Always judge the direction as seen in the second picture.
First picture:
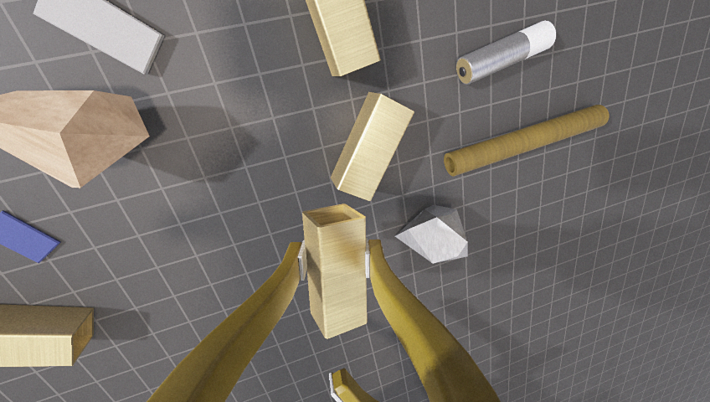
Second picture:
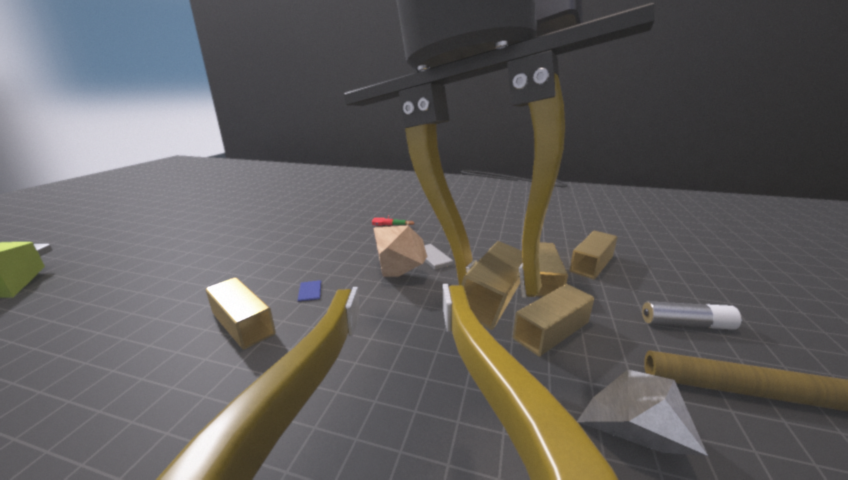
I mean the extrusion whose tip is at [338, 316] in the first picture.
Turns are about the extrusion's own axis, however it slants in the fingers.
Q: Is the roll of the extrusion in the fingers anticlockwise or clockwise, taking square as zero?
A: Clockwise
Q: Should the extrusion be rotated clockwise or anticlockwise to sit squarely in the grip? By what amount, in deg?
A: 26 degrees anticlockwise
